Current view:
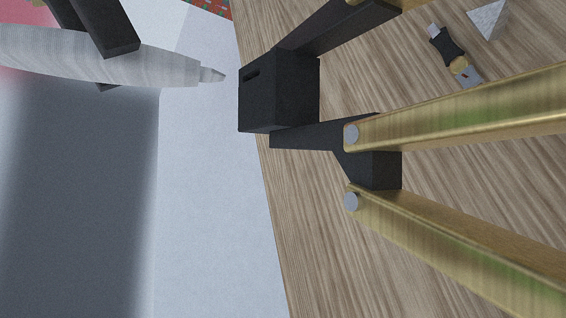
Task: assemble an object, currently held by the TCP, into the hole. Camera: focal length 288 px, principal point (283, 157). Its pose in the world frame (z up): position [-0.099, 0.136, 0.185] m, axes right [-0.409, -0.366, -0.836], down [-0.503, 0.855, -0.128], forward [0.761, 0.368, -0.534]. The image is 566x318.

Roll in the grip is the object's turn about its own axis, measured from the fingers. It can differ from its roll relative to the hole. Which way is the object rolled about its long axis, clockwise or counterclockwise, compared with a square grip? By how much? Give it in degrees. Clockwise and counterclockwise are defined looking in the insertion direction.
Clockwise, 4°

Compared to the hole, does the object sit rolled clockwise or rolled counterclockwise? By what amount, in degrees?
Counterclockwise, 2°

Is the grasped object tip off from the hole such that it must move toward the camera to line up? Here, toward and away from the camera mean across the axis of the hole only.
Yes

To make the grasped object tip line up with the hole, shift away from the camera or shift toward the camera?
Toward

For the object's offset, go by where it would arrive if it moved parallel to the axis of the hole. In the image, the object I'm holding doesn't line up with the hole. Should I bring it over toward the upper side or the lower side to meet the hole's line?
upper

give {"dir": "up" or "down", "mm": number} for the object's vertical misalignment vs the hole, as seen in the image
{"dir": "down", "mm": 3}

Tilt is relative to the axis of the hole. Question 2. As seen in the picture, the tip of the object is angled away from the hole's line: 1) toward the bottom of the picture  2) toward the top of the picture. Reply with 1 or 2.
2

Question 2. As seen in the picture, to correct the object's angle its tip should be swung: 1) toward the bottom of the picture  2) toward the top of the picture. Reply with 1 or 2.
1

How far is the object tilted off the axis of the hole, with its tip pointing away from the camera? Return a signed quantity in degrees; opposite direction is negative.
-14

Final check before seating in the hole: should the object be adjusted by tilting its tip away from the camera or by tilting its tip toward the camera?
It should be adjusted by tilting its tip 14° away from the camera.

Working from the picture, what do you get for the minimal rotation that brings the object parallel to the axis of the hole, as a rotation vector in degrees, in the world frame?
[6, -13, 1]

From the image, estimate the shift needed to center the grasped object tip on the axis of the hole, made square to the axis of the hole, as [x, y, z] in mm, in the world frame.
[-8.3, -4.6, -0.2]

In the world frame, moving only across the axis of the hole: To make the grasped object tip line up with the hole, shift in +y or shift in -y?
-y

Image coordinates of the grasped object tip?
(224, 78)

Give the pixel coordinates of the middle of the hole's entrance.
(250, 75)

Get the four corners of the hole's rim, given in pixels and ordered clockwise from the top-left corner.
(242, 76), (260, 66), (259, 74), (242, 83)

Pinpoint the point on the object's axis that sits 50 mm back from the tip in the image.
(60, 55)

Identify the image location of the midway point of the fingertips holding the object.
(118, 70)

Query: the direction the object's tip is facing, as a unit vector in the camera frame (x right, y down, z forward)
[0.94, 0.05, 0.34]

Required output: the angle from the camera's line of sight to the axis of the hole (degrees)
64°

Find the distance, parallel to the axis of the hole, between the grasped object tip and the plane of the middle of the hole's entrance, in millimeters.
6 mm

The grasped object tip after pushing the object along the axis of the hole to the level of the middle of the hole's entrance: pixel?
(239, 80)
